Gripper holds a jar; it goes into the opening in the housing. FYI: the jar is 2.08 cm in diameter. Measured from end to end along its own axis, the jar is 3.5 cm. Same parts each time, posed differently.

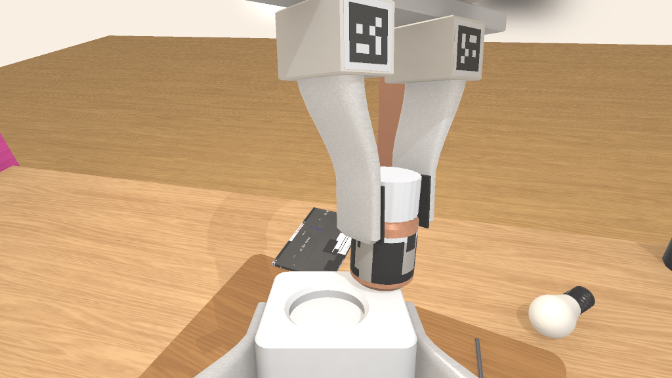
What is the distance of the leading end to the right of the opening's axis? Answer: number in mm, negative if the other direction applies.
16.7

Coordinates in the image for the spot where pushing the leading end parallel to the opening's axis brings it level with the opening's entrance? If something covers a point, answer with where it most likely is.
(381, 280)

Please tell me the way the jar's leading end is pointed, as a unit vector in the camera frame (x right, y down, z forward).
[-0.03, 0.96, 0.29]

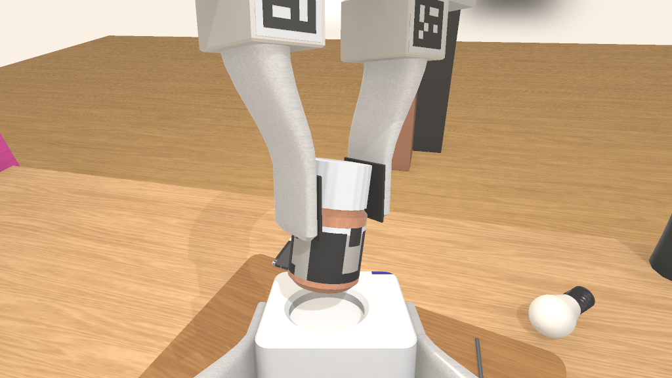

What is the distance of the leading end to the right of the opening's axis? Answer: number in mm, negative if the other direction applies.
-1.2

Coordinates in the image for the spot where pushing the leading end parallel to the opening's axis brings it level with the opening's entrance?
(322, 302)

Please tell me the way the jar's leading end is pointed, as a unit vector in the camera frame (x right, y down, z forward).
[-0.12, 0.99, 0.12]

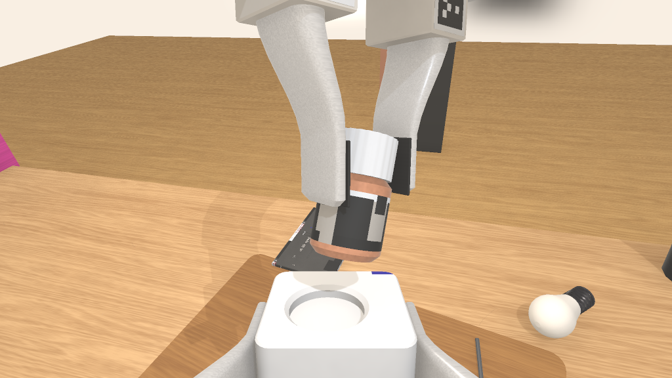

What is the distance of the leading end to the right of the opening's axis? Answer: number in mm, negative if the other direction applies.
4.9

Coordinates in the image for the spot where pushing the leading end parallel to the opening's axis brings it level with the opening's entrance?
(343, 300)

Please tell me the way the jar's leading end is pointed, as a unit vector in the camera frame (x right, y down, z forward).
[-0.18, 0.98, -0.04]

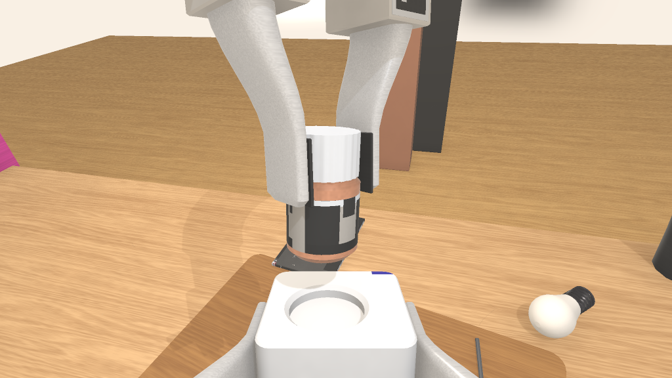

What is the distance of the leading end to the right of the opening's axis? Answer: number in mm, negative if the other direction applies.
-1.3

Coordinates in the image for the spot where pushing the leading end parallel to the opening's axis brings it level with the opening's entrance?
(322, 295)

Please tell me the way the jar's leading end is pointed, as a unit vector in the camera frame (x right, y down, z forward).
[-0.03, 0.96, 0.28]

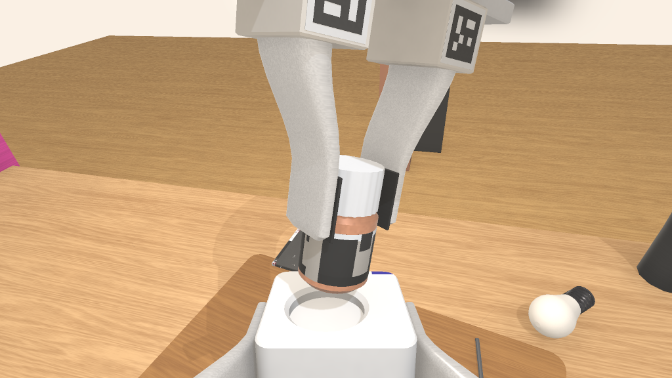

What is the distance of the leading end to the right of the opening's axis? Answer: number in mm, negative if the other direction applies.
1.6

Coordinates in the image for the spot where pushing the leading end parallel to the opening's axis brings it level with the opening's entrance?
(332, 298)

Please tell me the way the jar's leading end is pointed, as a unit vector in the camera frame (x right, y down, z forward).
[-0.13, 0.95, 0.28]

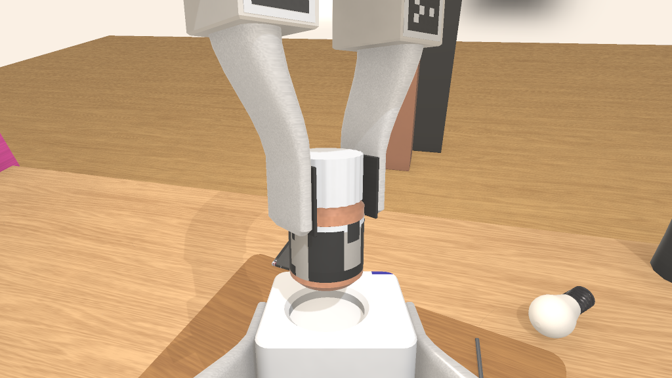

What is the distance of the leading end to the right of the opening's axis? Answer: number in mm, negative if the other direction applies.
0.0

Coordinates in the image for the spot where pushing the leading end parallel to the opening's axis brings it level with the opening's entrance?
(326, 305)

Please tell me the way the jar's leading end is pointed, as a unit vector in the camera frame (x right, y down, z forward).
[0.00, 0.97, 0.25]

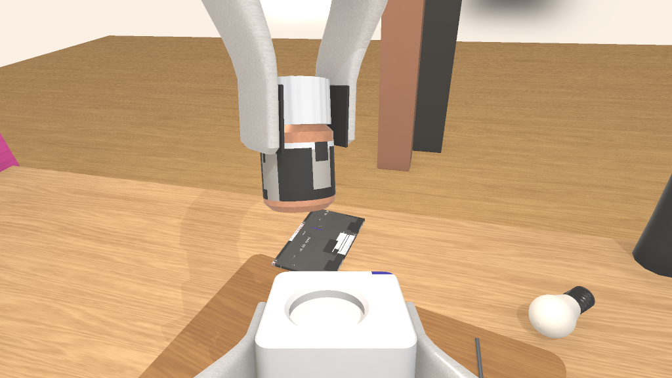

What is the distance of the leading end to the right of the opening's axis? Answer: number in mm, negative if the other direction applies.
-7.3

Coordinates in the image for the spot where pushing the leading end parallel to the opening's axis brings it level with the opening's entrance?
(302, 293)

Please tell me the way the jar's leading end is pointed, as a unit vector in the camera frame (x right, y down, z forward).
[0.03, 0.99, 0.15]

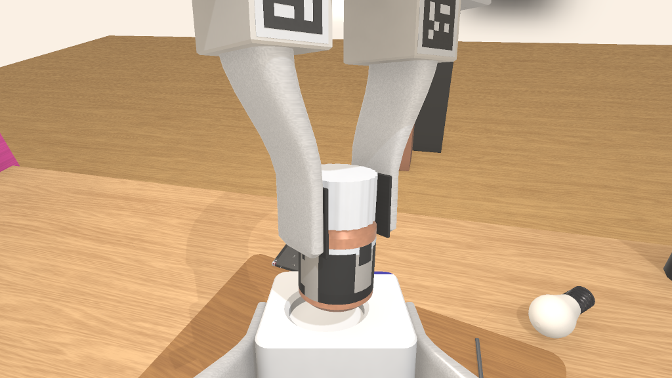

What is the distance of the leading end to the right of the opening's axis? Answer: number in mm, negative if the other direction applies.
2.5

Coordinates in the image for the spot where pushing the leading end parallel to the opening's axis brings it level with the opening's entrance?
(335, 310)

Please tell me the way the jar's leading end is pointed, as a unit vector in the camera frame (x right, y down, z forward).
[-0.03, 0.96, 0.28]
